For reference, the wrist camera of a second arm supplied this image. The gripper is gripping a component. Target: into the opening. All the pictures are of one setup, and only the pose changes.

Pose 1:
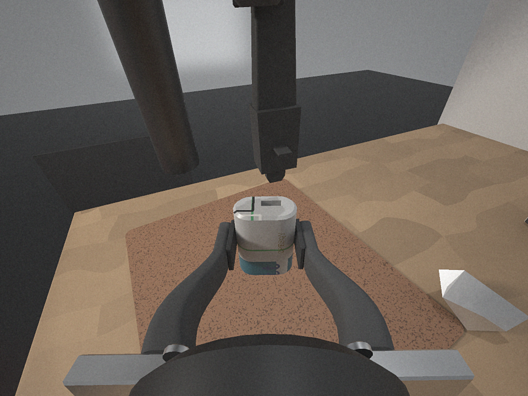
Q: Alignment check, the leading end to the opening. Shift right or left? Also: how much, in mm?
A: 1 mm left

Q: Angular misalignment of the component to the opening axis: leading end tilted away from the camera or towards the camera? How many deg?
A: 2° away

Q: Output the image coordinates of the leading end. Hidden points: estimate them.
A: (275,180)

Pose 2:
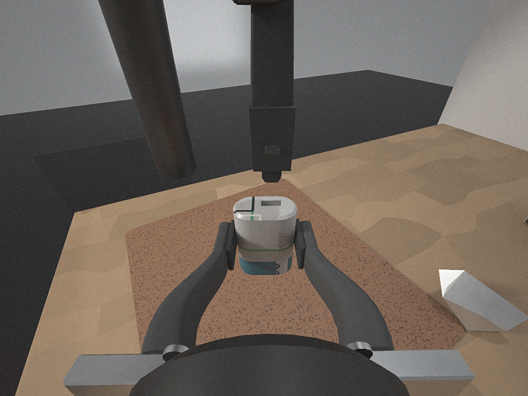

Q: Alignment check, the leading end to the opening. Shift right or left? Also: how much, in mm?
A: 0 mm

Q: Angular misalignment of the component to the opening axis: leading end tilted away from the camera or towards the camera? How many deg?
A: 0°

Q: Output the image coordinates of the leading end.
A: (271,181)
